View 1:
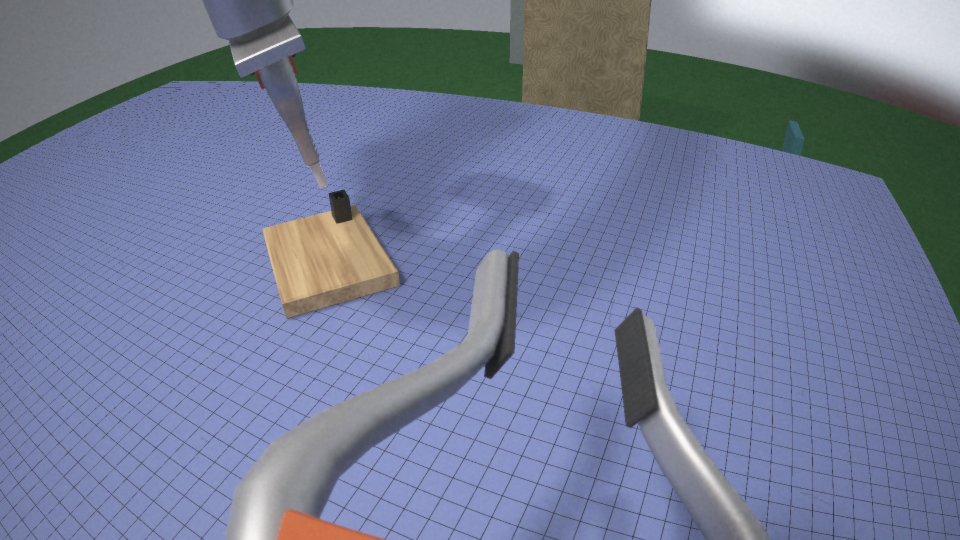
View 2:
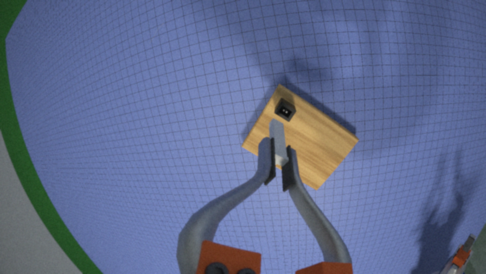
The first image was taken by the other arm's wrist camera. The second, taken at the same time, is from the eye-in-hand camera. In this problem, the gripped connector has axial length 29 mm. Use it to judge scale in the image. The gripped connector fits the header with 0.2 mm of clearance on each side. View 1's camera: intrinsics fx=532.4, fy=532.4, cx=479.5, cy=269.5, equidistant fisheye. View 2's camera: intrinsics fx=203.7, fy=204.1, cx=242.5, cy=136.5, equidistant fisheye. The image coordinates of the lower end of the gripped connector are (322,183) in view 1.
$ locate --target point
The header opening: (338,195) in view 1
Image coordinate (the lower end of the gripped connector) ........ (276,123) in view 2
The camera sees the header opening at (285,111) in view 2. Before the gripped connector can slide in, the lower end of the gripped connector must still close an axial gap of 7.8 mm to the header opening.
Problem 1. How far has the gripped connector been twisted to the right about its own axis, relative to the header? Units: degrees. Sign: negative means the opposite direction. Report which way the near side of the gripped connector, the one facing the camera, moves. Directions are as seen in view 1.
-2
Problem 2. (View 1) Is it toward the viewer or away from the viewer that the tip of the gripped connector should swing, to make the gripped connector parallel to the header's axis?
toward
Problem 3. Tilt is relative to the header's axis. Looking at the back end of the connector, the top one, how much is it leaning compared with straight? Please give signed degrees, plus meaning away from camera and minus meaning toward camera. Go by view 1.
-16°
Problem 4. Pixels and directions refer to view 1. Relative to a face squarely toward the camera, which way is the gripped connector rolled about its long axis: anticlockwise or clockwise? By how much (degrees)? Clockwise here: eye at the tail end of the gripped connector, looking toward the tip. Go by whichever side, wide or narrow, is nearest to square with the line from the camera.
Hard to tell from this view: probably between 31° clockwise and 4° anticlockwise. I'd look again from closer, or from another side.
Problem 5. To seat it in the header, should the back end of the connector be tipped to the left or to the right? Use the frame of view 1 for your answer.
right
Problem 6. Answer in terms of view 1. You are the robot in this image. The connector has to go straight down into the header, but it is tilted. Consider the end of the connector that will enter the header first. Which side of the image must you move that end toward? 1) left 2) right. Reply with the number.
1
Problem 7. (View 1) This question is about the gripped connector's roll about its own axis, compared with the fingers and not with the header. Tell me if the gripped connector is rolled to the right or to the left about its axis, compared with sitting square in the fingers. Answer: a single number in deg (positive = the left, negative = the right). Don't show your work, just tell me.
2
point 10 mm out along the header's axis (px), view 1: (336,177)
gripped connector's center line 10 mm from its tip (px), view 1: (316,168)
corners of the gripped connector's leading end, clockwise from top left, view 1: (317,180), (325,177), (328,185), (320,189)
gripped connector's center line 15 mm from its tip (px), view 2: (277,140)
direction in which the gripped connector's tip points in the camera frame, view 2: [0.08, -0.65, 0.76]
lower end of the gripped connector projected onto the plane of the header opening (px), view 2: (276,119)
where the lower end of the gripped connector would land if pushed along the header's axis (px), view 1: (325,197)
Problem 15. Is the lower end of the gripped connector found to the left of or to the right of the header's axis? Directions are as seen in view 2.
left
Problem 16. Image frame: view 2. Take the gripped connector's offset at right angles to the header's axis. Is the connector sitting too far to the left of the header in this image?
Yes
